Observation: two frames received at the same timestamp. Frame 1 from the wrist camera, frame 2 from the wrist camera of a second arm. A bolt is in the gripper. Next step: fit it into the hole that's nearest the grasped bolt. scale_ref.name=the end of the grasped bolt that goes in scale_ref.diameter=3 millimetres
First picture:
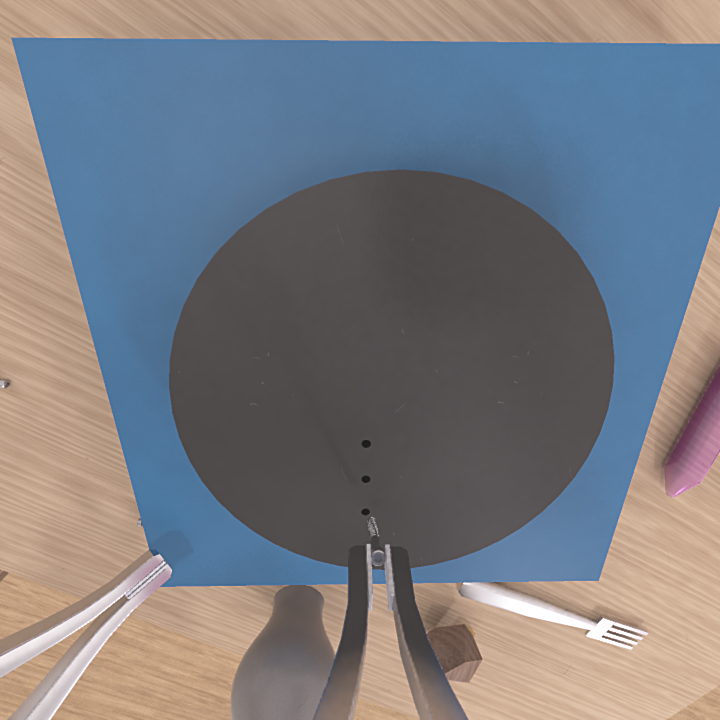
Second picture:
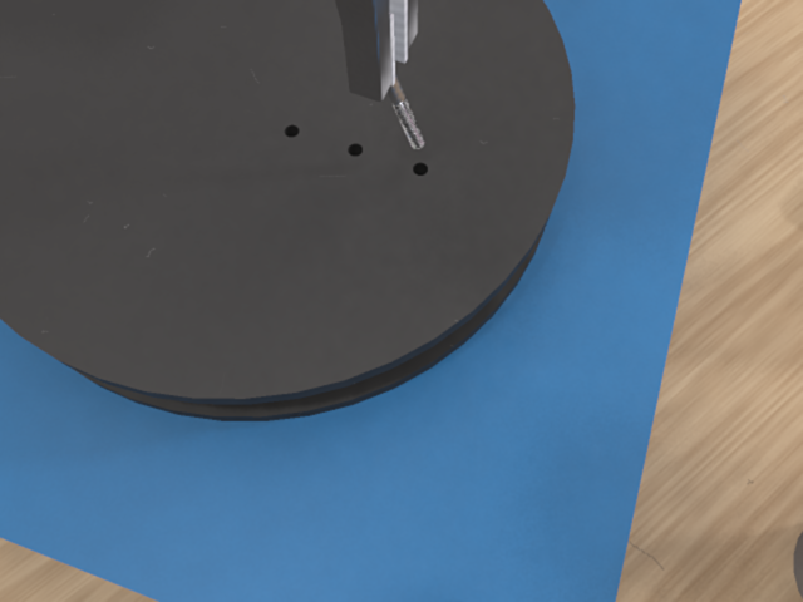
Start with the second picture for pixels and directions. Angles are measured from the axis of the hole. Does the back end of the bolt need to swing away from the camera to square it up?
No
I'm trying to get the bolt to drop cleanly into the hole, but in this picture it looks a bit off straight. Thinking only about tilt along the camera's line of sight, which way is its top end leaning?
Away from the camera
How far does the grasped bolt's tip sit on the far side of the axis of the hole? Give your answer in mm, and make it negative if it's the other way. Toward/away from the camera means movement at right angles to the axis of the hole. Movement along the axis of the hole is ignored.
2.2
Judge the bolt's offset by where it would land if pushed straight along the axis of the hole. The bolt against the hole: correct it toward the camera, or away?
toward the camera
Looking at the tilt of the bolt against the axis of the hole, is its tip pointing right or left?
right
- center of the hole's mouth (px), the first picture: [365, 512]
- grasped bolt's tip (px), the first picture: [371, 520]
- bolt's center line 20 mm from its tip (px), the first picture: [376, 550]
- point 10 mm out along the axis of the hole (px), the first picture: [366, 533]
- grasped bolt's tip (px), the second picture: [418, 144]
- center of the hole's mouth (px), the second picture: [420, 169]
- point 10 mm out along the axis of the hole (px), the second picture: [421, 141]
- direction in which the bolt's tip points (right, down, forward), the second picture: [0.31, 0.49, 0.81]
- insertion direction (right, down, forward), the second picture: [0.00, 0.39, 0.92]
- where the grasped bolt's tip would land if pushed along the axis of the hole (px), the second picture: [417, 160]
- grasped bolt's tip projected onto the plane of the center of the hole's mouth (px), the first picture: [370, 509]
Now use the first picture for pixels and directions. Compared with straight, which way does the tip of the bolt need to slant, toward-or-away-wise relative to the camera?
Toward the camera
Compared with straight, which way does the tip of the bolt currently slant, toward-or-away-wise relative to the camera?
Away from the camera
